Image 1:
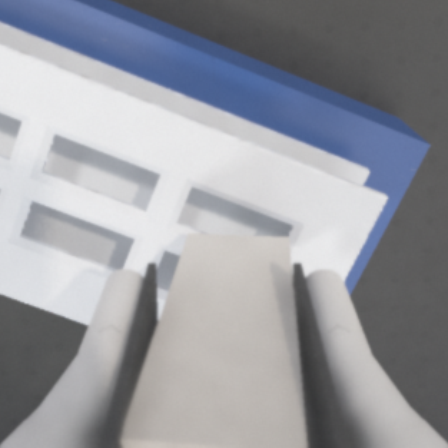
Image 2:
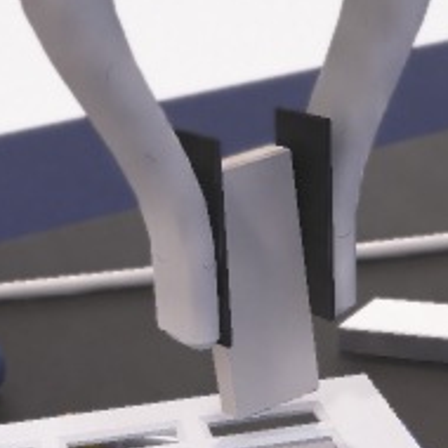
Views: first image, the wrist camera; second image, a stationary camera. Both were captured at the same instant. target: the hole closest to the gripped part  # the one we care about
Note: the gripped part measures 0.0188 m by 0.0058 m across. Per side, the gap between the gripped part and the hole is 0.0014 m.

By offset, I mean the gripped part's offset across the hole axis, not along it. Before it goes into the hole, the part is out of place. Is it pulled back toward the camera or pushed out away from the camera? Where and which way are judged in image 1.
Pushed out
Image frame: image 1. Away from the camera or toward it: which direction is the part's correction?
Toward the camera.
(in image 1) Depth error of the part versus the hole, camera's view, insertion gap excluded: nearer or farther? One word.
farther
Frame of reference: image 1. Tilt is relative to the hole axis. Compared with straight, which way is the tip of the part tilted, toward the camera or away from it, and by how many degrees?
Away from the camera, 2°
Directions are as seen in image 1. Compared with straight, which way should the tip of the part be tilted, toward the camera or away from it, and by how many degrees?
Toward the camera, 2°
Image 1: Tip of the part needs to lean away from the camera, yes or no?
No
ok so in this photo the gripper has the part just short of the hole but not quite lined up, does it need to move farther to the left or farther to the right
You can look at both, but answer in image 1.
farther to the left
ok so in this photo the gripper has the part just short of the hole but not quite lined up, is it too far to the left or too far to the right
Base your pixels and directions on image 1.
too far to the right
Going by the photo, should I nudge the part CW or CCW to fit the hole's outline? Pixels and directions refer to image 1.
Nudge it 22° CW.
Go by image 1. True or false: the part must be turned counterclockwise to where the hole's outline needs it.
False
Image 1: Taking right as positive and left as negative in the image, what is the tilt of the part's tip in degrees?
4°
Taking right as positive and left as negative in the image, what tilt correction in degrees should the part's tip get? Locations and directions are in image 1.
-4°
